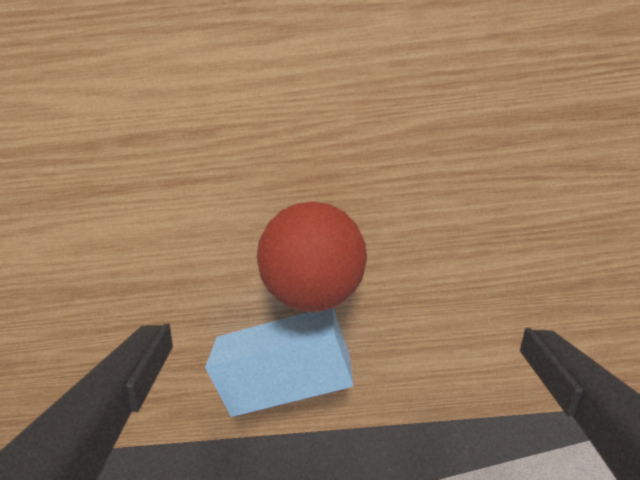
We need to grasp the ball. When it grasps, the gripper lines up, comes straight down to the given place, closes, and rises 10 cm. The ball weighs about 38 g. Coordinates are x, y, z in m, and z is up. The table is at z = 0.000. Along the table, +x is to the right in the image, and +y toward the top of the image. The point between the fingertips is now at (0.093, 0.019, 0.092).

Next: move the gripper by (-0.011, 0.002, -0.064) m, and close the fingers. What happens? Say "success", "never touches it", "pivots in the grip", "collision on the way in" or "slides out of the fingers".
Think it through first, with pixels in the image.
Open fingertips: (196, 244) and (430, 247)
Their height above the table: 0.028 m
Way in: clear.
The fingers overlap it by 0.021 m from their tips.
Width at the pads: 0.047 m
Once gripped, the pads press on it about 15° from head-on.
Weight: about 38 g
Center of mass: (312, 256), 0.007 m horizontally from the middle of where it's gripped
The pads can hold that.
Answer: success

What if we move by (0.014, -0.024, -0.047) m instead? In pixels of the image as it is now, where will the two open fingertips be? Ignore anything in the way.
(249, 316) and (491, 319)

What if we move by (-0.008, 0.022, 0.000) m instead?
(131, 265) and (507, 270)

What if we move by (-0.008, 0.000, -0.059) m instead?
(198, 252) and (437, 256)
